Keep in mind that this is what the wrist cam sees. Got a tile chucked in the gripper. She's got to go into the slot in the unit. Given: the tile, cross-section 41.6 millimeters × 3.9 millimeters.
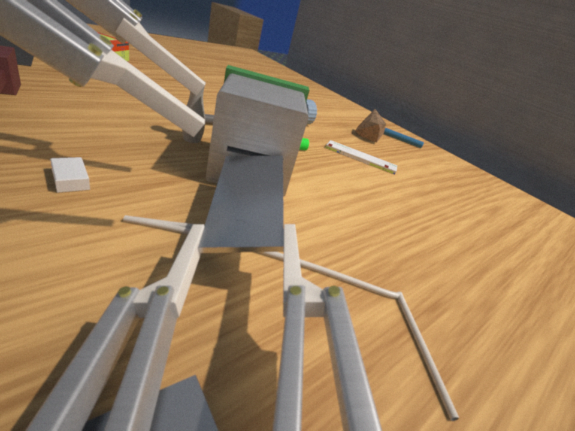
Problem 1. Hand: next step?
Turn the tile 15 degrees clockwise, as seen from its back end. Move the tile 2 mm closer to the camera. Then guide it straight in.
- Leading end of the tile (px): (254, 158)
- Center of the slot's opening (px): (255, 154)
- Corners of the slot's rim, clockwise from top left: (227, 145), (283, 158), (282, 163), (226, 150)
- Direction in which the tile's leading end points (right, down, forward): [-0.02, -0.59, 0.81]
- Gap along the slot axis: 2 mm
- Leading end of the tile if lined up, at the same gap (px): (255, 156)
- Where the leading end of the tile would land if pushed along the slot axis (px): (254, 157)
